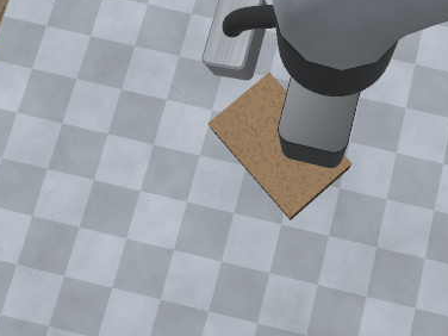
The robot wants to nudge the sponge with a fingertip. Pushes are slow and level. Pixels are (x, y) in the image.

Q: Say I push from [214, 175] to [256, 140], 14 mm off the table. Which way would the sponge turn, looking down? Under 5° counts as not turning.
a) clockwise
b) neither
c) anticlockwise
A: a
